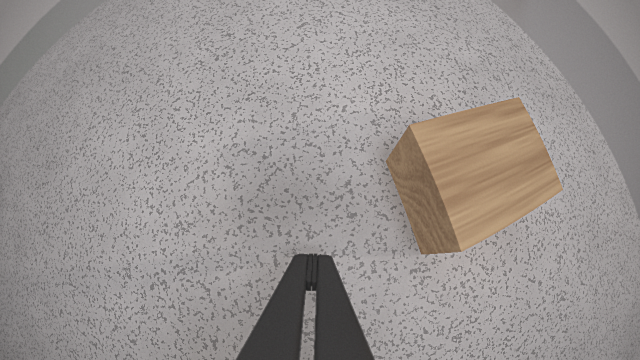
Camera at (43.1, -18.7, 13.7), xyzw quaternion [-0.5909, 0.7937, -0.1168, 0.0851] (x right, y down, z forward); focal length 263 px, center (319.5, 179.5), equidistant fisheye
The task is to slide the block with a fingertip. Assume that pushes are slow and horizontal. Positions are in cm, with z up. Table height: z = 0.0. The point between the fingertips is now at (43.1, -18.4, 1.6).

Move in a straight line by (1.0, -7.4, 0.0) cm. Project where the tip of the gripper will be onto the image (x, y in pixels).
(446, 192)

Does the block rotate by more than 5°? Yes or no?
No

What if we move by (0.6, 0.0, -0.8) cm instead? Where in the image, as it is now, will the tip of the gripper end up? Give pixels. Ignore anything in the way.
(310, 247)
